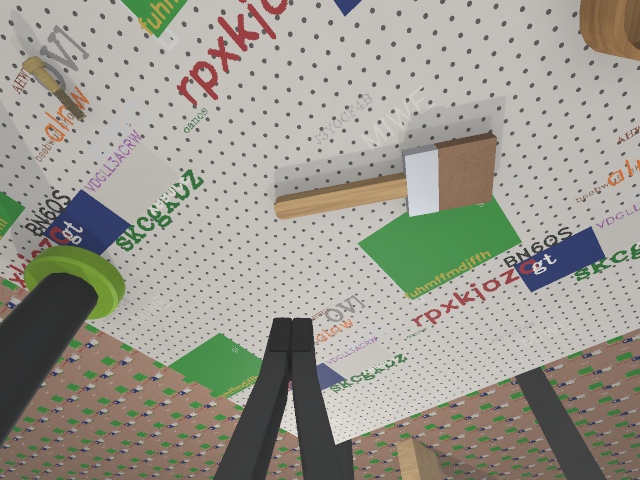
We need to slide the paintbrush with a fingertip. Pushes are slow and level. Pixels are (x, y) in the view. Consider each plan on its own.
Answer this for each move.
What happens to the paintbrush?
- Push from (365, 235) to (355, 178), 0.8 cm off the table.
It slides, and turns clockwise by about 20° (seen from above).
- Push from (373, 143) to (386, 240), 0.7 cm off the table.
It slides, and turns counterclockwise by about 50° (seen from above).
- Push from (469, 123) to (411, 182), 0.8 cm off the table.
It slides, and turns clockwise by about 10° (seen from above).
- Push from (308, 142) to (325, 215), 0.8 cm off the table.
It slides, and turns counterclockwise by about 20° (seen from above).
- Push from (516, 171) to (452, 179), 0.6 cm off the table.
It slides along with almost no turn.
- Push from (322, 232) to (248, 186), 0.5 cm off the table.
It slides, and turns clockwise by about 10° (seen from above).
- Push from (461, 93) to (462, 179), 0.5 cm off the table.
It slides, and turns clockwise by about 20° (seen from above).
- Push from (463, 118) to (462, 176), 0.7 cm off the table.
It slides, and turns clockwise by about 20° (seen from above).
